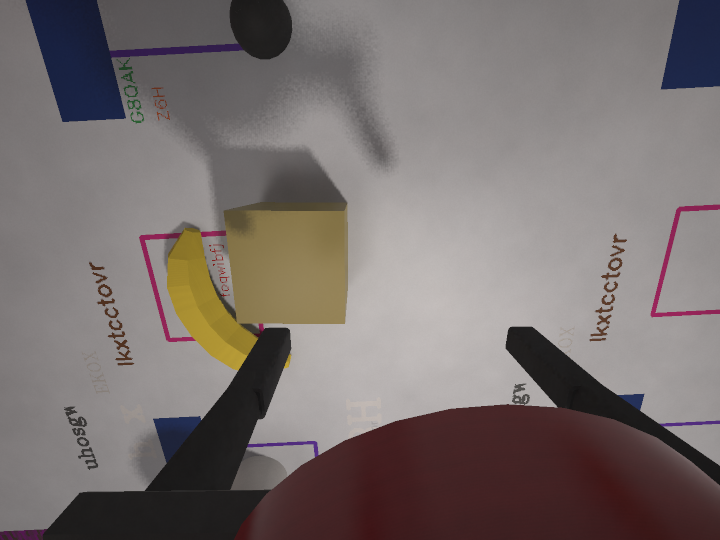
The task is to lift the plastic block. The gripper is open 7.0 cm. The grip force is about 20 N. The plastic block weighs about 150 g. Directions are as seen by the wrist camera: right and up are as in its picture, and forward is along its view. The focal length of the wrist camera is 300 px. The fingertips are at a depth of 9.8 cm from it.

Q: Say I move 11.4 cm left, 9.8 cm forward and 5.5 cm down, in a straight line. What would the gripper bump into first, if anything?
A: Nothing

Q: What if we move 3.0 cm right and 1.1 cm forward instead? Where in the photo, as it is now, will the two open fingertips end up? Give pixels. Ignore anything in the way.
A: [381, 331] and [573, 330]

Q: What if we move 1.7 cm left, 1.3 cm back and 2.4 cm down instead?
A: [218, 433] and [467, 431]

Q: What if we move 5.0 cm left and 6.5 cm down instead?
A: [137, 538] and [353, 536]
